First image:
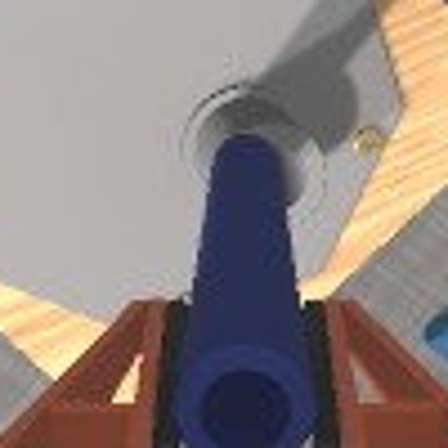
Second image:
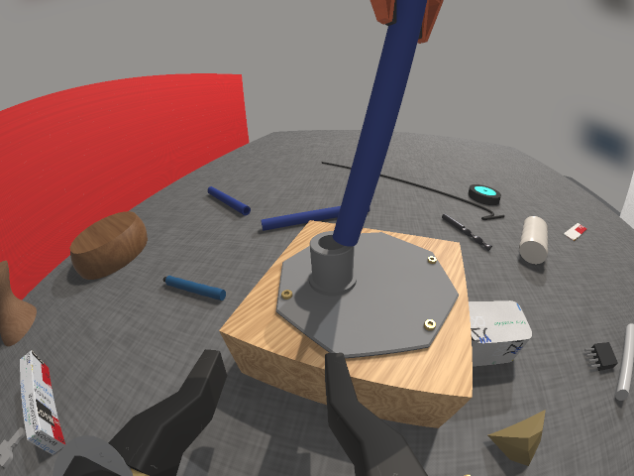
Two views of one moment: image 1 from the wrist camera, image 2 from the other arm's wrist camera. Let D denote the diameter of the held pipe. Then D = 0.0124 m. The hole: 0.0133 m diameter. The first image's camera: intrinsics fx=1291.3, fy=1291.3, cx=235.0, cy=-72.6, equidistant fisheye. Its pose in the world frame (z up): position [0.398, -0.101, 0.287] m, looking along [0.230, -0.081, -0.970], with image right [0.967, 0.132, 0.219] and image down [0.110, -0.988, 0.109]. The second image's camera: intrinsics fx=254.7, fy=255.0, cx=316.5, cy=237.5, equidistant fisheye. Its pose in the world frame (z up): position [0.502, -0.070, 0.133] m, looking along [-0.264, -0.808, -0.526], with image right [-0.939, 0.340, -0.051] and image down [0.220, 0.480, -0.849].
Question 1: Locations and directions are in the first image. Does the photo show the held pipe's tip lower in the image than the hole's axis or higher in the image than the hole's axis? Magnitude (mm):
higher, 3 mm
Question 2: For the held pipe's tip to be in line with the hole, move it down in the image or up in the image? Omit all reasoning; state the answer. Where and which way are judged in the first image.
down
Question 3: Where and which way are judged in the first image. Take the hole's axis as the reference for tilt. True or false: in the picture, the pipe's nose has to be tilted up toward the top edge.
True
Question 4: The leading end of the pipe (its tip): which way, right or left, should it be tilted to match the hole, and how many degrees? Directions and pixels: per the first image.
Left, 13°
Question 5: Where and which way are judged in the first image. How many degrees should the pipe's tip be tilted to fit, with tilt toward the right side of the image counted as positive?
-13°
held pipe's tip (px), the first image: [246, 167]
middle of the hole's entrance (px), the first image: [272, 179]
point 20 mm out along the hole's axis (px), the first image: [301, 214]
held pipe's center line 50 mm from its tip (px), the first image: [245, 228]
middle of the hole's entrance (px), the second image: [331, 241]
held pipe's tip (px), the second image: [345, 238]
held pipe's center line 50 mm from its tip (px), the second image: [376, 134]
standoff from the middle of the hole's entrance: 2 mm
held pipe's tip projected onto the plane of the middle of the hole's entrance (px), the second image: [345, 241]
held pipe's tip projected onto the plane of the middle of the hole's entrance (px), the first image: [243, 164]
